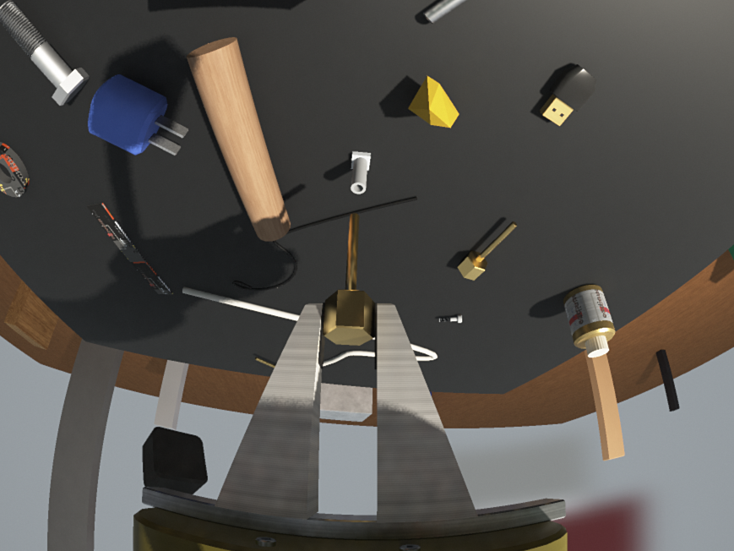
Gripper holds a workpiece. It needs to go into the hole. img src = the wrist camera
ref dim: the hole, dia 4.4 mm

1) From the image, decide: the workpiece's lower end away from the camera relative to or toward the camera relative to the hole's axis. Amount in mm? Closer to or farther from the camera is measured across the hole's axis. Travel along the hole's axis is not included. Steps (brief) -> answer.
Leading end at [354, 215], hole at [358, 188]
Gap along the axis ≈ 21.8 mm
Pushed straight in, it lands at [357, 182]
Its miss has a component of 5.3 px toward the camera
Scale that way ≈ 1.62 px/mm
Offset = 5.3 / 1.62 = 3.3 mm
=> toward, 3.3 mm
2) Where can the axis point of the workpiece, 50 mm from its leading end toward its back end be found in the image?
[349, 325]
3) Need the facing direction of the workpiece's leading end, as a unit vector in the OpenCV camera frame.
[0.00, -0.87, 0.49]
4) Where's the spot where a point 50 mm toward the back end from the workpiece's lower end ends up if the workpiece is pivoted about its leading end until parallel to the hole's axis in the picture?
[346, 323]
